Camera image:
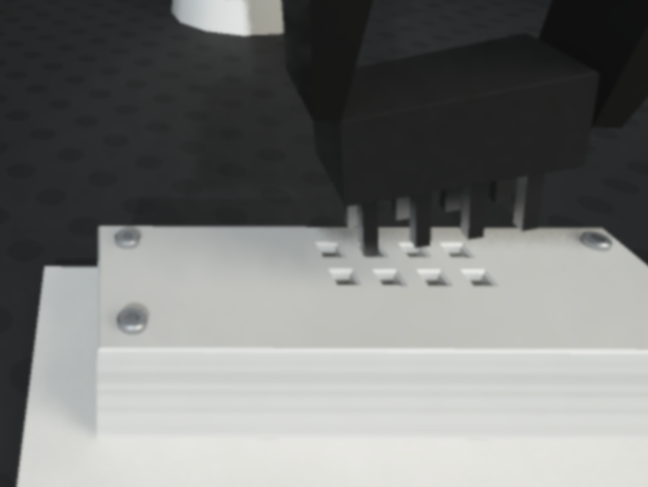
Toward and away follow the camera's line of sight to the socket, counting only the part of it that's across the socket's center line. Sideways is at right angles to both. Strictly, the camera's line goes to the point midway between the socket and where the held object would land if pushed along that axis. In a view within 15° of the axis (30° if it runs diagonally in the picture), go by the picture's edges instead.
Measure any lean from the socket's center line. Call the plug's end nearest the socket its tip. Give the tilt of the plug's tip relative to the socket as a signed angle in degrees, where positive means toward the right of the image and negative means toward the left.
+12°
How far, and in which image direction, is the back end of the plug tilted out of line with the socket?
12° to the left
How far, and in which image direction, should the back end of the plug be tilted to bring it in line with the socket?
12° to the right
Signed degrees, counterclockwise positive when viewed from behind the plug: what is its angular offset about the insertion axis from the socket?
-2
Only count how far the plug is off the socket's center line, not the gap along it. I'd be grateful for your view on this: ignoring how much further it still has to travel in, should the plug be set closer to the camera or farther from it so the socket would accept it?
farther
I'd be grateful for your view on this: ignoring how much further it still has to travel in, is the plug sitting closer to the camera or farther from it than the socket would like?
closer
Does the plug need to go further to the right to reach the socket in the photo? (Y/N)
N
